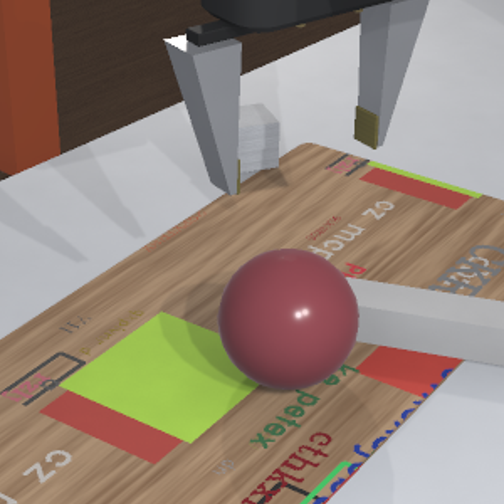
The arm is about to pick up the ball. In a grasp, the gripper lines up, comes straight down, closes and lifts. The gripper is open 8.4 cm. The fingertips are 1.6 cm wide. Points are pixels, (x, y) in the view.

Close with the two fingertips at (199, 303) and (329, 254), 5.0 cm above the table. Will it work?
No.
